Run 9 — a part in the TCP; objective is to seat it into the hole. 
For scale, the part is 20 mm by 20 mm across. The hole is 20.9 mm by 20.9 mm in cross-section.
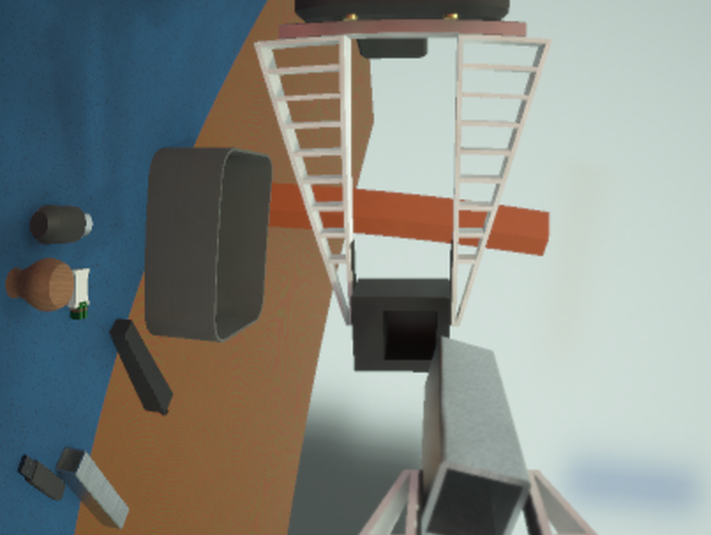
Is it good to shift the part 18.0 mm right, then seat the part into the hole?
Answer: Not yet. That move goes the wrong way. Swing the part's tail end 6.4° away from the camera, pivoting on its leading end. Turn it 15.6° counterclockwise, as seen from its tail end. Shift the part 18.0 mm left. Then push it straight in.
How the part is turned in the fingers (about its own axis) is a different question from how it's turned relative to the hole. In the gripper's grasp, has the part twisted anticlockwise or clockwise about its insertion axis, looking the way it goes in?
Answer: Clockwise
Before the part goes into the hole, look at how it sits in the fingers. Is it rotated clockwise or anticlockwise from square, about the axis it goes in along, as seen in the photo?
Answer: It's rotated clockwise from square.
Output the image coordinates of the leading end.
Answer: (459,369)
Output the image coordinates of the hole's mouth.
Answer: (410,336)
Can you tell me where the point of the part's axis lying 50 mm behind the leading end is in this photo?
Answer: (465,433)
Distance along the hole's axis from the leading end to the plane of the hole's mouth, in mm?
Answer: 28.7 mm
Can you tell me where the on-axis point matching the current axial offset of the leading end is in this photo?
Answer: (407,368)
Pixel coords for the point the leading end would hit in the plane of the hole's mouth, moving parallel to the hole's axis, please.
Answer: (456,337)
